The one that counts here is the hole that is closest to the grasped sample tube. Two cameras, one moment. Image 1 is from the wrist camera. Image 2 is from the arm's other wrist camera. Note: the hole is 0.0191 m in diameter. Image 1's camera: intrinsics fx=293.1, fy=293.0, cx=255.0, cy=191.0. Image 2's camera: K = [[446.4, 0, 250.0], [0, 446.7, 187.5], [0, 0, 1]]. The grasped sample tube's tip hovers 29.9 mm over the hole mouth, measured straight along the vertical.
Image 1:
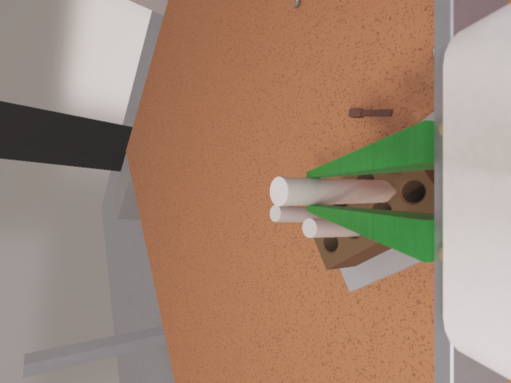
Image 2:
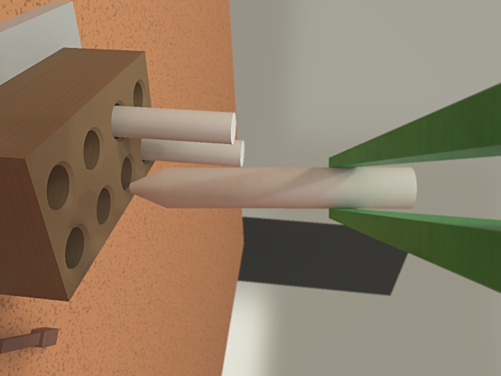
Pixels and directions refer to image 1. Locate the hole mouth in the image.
(412, 191)
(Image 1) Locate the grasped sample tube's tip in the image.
(393, 191)
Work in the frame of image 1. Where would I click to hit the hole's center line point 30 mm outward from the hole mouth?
(393, 188)
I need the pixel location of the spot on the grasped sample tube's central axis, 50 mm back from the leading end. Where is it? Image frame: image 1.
(351, 191)
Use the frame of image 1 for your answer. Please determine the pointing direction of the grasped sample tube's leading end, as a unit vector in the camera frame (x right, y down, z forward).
[0.83, 0.00, 0.55]
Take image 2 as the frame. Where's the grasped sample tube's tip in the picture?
(131, 187)
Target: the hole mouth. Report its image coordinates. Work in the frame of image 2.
(61, 187)
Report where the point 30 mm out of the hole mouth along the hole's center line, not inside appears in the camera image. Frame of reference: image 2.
(131, 193)
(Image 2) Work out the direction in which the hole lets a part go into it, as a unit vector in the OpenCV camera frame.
[-0.99, -0.08, 0.10]
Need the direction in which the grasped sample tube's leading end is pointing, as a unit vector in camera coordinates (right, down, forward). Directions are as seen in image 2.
[-1.00, 0.00, 0.05]
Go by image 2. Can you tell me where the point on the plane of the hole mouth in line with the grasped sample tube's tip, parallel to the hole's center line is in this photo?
(62, 182)
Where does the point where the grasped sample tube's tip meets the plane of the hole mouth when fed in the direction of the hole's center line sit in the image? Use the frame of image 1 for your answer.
(412, 194)
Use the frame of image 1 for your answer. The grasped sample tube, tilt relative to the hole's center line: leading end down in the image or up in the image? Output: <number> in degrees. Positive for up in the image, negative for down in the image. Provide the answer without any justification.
+5
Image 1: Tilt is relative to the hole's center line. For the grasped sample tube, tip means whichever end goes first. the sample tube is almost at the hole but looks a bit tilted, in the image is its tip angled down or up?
its tip is angled up.
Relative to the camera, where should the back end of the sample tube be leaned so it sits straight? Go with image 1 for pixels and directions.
Toward the camera
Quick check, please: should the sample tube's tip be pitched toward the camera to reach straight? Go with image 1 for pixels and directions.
No
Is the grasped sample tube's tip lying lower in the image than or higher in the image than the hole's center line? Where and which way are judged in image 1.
lower
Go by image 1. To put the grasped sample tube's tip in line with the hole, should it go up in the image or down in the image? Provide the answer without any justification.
up
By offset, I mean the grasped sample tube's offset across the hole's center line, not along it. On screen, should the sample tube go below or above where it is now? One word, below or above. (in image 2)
below
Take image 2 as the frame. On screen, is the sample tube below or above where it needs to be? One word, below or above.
above
